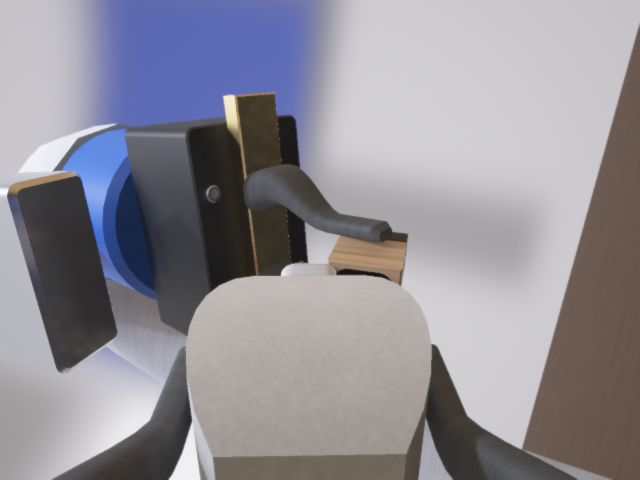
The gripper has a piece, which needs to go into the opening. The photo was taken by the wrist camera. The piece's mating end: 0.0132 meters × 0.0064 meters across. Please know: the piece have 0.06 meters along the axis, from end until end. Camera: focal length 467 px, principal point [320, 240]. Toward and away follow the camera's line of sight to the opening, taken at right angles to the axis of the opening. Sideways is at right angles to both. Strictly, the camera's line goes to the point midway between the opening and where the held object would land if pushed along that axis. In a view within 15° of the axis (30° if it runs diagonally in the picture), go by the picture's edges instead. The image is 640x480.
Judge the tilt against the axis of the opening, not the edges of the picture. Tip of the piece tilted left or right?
Left
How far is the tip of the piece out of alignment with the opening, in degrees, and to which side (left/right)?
13.7 degrees, left
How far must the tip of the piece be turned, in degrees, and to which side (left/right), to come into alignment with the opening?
13.7 degrees, right
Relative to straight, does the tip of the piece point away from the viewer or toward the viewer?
away
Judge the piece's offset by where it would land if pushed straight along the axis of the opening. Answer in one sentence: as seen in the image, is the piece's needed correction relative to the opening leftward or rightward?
Its needed correction is rightward.
